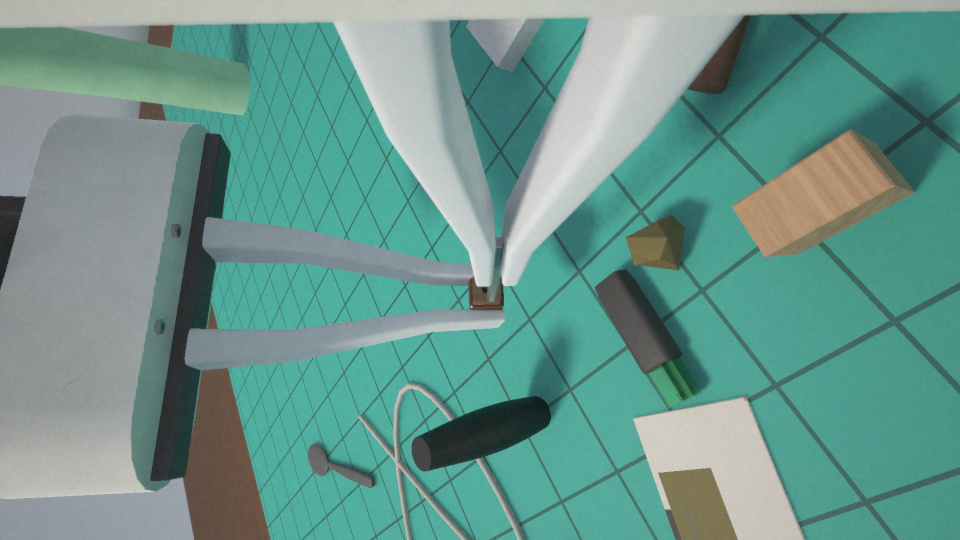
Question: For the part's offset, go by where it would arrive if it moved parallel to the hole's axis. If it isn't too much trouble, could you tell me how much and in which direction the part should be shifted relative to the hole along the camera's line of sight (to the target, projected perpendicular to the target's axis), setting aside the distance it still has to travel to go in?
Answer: 4.3 mm away from the camera

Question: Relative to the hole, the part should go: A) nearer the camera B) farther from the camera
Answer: B

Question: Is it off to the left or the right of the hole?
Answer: right

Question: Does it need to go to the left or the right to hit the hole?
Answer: left
